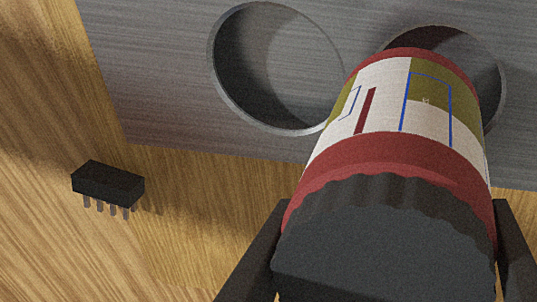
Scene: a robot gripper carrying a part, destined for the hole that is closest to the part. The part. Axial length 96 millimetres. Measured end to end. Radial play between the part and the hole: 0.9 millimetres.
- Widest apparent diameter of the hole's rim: 132 px
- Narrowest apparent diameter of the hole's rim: 122 px
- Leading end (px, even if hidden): (409, 114)
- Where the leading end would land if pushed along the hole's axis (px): (414, 93)
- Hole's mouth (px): (435, 94)
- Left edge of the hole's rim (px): (370, 82)
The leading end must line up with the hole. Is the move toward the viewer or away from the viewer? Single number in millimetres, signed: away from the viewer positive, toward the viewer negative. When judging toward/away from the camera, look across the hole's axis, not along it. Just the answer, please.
-1.7
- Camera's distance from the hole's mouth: 20.8 cm
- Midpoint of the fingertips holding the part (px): (394, 209)
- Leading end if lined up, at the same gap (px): (432, 115)
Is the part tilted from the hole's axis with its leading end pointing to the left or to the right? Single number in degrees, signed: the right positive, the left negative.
-2
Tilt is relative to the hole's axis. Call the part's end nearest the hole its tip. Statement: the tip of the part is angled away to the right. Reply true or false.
false
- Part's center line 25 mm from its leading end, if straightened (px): (403, 144)
